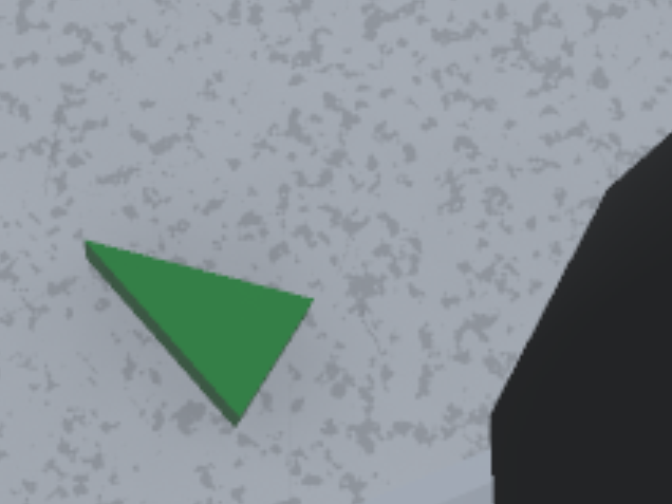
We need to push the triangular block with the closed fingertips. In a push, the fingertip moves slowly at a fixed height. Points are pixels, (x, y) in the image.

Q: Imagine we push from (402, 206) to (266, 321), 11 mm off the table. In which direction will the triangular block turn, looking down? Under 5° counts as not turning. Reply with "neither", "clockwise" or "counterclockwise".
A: clockwise
